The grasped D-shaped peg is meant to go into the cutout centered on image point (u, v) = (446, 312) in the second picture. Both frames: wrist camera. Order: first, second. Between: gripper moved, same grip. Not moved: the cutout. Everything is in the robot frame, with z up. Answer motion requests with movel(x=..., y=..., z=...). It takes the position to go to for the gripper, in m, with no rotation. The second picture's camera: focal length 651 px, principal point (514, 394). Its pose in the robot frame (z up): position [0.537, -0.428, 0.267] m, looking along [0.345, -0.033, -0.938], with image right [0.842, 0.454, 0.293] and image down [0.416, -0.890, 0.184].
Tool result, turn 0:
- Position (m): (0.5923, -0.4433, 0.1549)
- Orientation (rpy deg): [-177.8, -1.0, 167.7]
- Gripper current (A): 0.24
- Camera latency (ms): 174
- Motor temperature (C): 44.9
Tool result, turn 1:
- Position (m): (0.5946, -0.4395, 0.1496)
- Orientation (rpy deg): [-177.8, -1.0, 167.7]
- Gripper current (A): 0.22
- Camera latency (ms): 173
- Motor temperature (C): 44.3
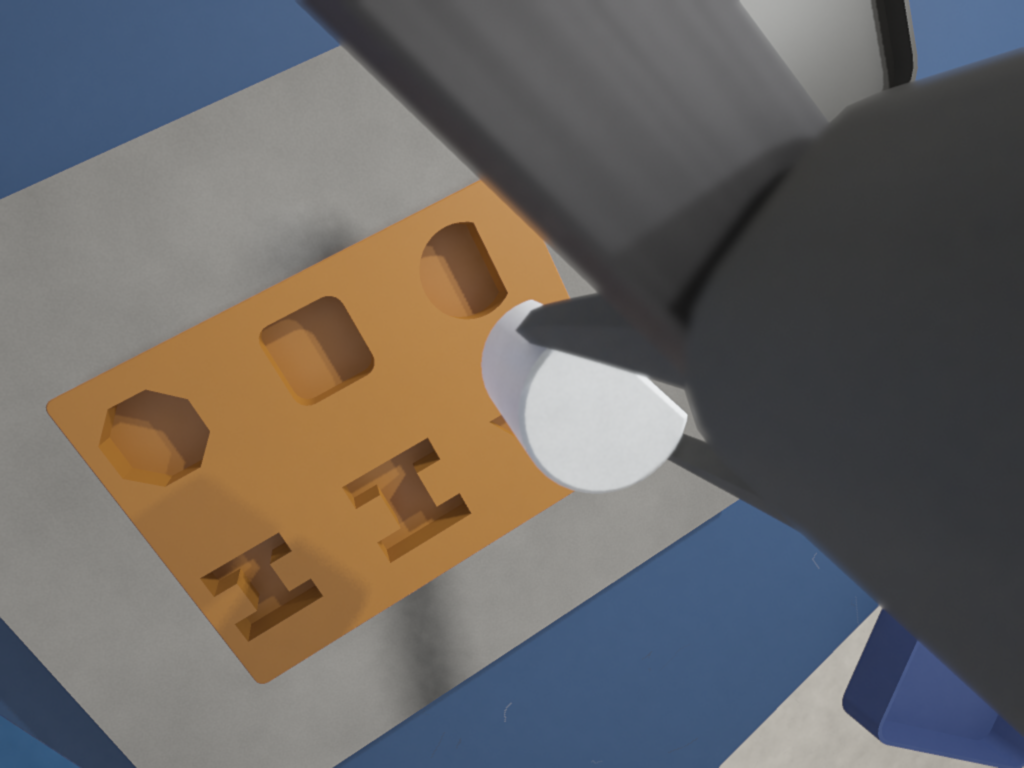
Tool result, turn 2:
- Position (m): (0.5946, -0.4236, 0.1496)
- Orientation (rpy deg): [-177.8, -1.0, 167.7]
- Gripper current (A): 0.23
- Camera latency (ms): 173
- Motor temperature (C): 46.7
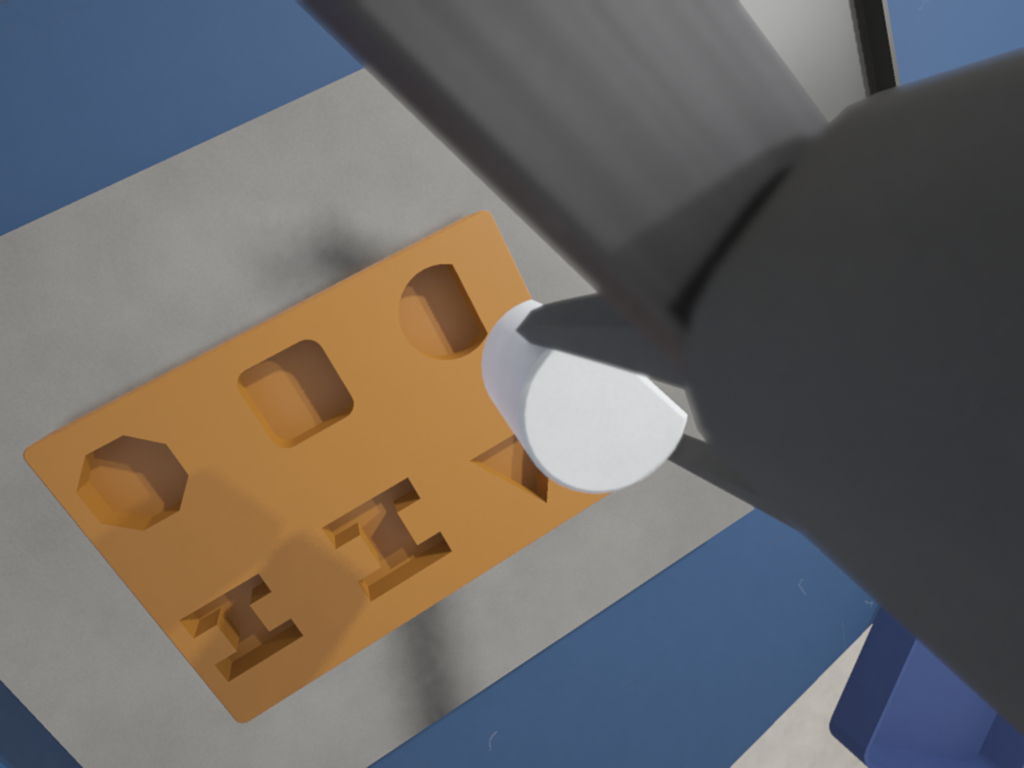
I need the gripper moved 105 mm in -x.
movel(x=0.4896, y=-0.4236, z=0.1496)
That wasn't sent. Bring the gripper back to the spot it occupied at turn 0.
movel(x=0.5923, y=-0.4433, z=0.1549)
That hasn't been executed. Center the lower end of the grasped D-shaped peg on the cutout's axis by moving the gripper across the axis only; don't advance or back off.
movel(x=0.5816, y=-0.4217, z=0.1496)
